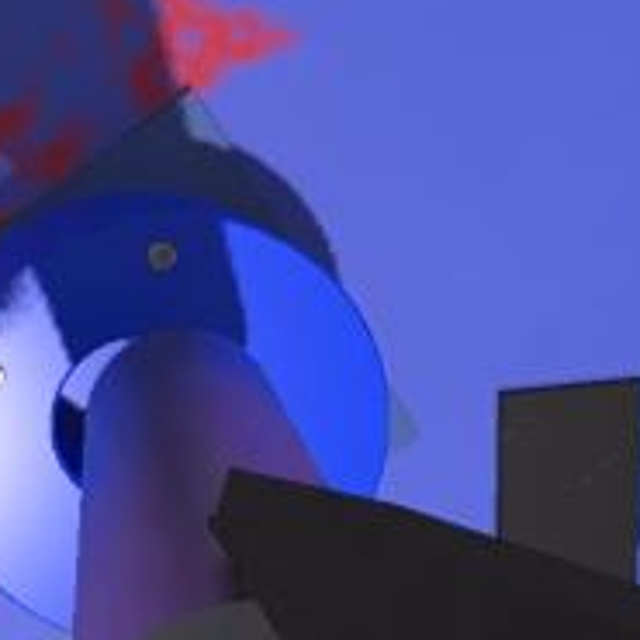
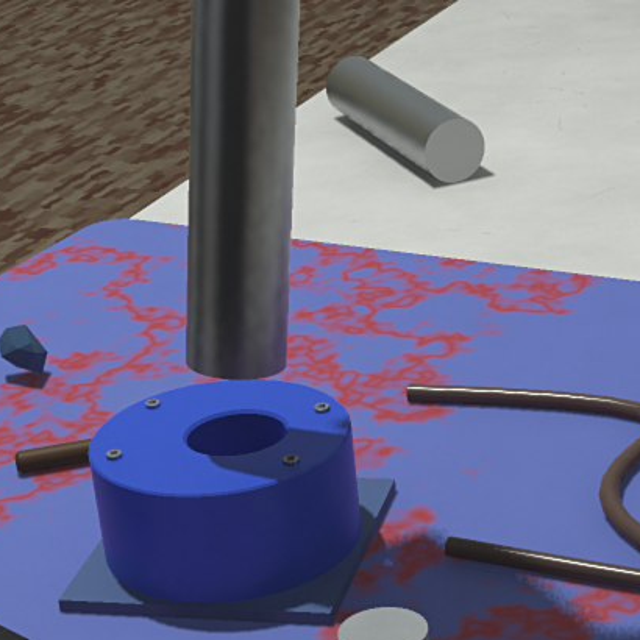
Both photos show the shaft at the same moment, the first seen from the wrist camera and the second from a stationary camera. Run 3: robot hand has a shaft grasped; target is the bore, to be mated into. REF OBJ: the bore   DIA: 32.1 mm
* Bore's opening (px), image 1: (141, 422)
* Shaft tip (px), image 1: (180, 421)
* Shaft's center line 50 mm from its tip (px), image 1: (198, 500)
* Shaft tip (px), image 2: (236, 362)
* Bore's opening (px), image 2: (236, 432)
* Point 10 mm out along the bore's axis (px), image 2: (232, 403)
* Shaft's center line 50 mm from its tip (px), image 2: (240, 206)
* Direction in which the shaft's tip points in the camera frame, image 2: [-0.05, 0.93, 0.38]
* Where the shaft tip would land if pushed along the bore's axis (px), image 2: (245, 440)
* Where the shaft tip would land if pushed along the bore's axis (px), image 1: (151, 384)
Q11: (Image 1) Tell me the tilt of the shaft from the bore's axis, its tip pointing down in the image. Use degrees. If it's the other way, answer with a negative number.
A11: 1.9
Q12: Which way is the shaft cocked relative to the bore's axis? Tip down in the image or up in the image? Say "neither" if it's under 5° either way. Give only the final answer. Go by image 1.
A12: neither
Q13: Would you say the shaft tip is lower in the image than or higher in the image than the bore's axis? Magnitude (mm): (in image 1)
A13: Higher, 7 mm
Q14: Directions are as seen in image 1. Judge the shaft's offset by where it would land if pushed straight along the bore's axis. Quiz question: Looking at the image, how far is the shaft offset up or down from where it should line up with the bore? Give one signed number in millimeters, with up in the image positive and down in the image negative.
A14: +7 mm
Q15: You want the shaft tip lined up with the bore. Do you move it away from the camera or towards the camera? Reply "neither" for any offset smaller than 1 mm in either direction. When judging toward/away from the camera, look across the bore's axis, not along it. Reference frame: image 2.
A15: Away
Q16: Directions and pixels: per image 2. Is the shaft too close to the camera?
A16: Yes.
